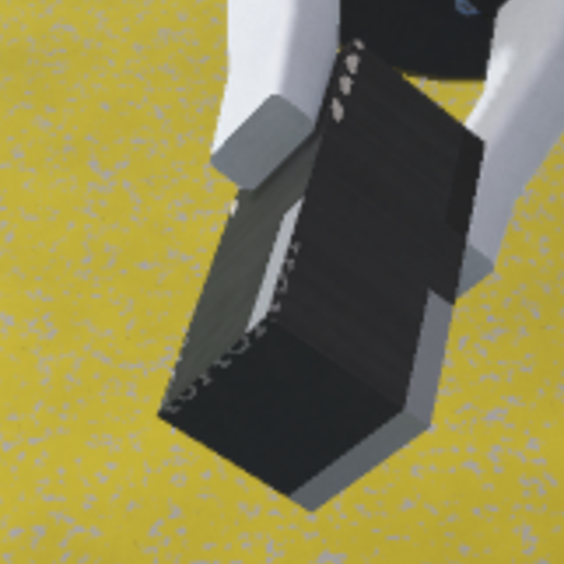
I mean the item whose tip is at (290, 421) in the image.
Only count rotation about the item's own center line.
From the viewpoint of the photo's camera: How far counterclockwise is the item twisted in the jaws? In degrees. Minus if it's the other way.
1
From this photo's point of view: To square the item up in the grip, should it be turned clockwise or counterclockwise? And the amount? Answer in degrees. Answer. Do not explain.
clockwise, 1°
